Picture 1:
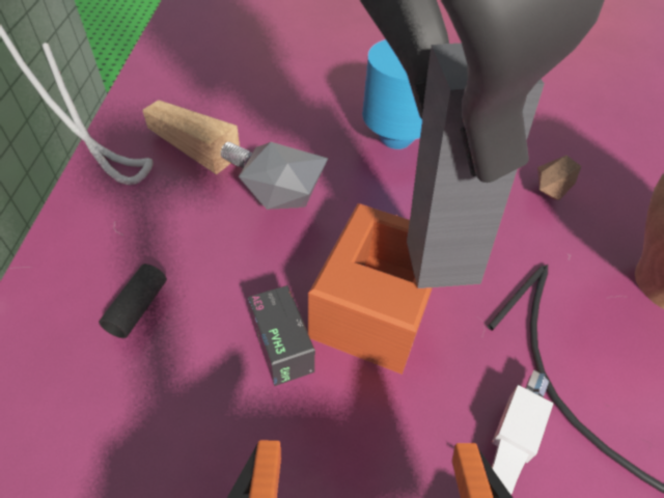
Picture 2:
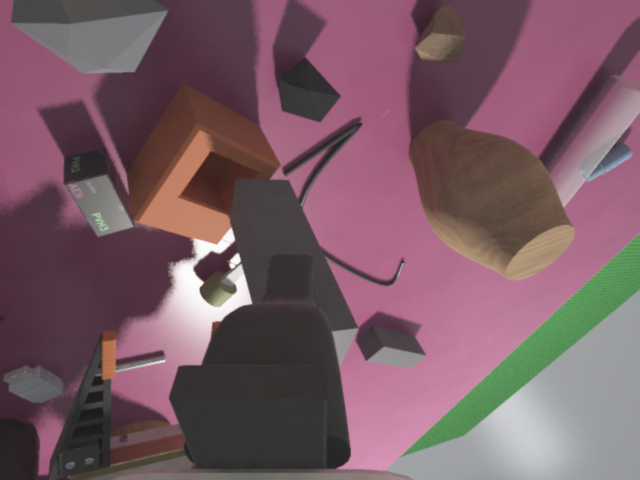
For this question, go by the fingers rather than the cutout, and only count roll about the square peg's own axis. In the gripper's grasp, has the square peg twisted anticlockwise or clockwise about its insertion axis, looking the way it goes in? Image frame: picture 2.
Clockwise

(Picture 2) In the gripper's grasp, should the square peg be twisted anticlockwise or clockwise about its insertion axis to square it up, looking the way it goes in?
Anticlockwise

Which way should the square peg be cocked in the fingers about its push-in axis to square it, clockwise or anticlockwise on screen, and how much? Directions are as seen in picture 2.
anticlockwise, 13°

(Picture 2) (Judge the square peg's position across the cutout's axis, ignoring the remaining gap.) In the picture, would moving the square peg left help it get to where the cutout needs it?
Yes

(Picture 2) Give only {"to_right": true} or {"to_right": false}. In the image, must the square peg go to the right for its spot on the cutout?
{"to_right": false}

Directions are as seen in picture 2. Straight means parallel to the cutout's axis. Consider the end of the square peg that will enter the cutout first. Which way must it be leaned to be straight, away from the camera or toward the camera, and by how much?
Toward the camera, 3°

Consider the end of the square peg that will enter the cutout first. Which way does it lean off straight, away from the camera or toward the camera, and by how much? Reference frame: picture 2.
Away from the camera, 3°

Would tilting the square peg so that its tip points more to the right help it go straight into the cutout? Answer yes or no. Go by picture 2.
no

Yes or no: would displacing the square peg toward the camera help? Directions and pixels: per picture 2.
Yes

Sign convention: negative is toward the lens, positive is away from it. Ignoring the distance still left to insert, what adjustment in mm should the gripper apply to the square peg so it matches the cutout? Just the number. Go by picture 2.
-15.1

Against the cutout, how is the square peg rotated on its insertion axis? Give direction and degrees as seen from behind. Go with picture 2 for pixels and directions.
Anticlockwise 27°
